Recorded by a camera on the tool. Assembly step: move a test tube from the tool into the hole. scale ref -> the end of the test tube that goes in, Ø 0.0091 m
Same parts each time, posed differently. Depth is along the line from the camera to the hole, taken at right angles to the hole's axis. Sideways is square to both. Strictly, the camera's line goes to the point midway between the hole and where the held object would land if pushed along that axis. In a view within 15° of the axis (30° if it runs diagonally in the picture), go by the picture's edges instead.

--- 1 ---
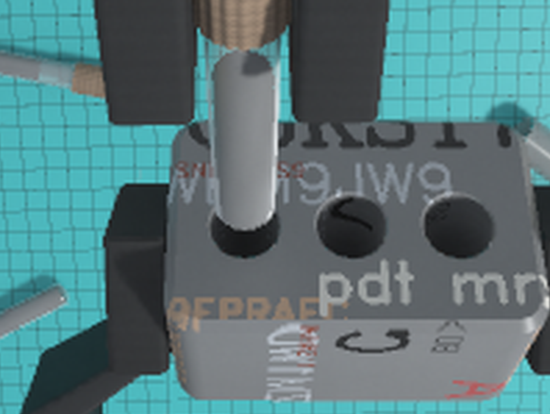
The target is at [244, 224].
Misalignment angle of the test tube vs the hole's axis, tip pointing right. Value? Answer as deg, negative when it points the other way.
0.0
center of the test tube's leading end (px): [244, 205]

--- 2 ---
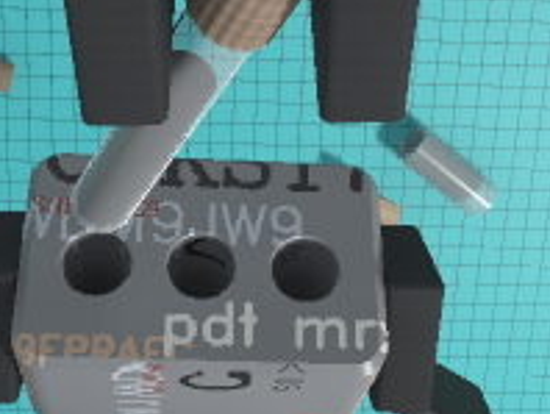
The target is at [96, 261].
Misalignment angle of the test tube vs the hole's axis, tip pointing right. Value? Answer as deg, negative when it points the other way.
-20.8
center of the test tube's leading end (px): [98, 207]

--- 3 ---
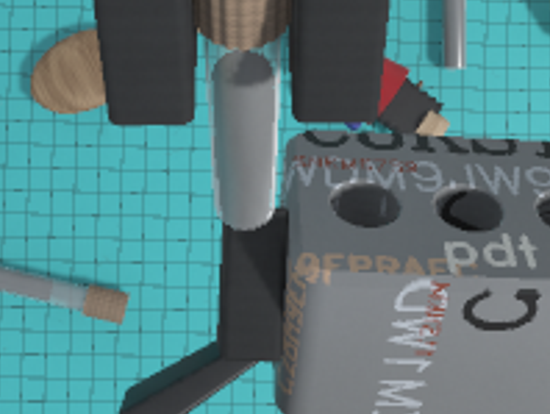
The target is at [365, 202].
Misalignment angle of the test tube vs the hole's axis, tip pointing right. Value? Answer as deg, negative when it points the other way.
1.0
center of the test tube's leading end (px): [244, 205]

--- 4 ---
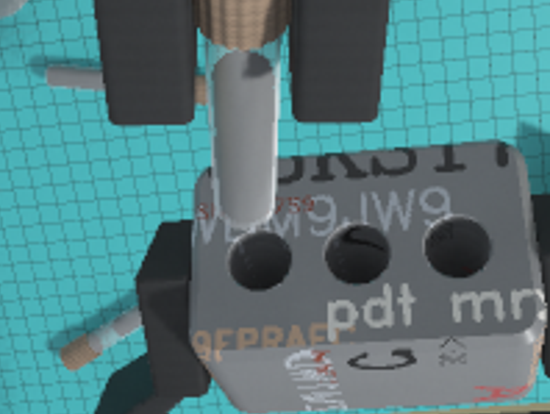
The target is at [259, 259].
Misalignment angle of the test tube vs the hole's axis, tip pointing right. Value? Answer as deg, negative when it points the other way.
-9.8
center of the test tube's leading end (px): [244, 205]

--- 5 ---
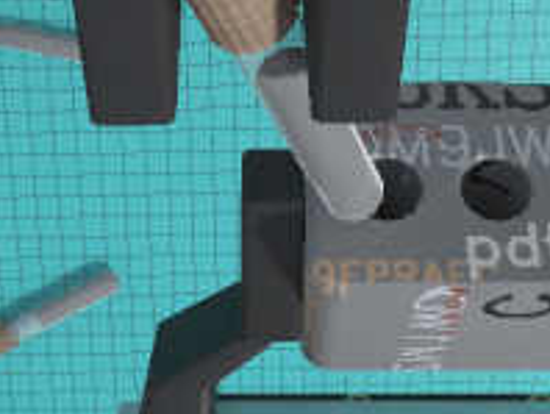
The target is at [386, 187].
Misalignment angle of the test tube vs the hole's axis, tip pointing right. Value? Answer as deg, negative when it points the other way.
17.9
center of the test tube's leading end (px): [355, 195]

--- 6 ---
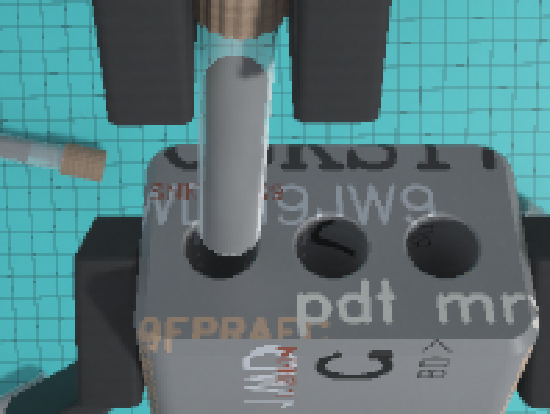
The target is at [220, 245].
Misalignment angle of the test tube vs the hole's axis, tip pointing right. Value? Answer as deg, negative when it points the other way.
-2.4
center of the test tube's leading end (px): [229, 232]

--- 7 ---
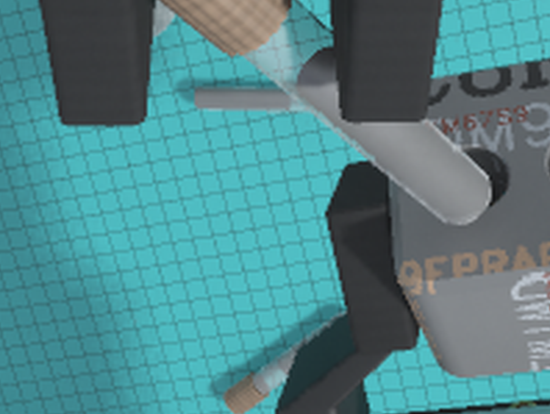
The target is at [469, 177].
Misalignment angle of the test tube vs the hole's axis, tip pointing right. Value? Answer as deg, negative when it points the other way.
20.7
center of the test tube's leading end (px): [465, 198]

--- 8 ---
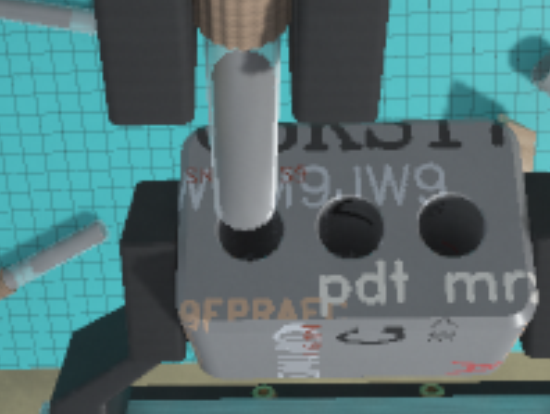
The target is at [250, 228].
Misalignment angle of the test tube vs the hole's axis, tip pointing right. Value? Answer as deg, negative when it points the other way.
-3.7
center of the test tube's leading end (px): [244, 205]
